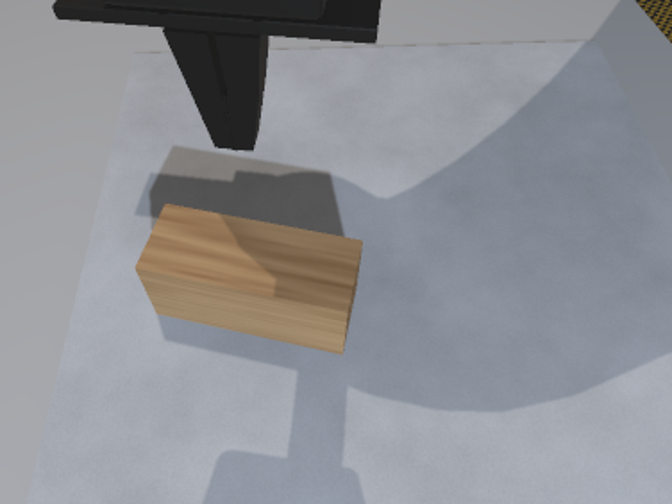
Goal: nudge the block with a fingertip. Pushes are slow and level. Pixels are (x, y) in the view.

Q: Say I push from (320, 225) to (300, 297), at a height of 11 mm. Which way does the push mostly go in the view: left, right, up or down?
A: down

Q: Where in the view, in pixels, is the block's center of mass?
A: (254, 279)

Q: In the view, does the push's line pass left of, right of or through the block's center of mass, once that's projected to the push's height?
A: Right of it

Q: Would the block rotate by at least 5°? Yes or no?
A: Yes
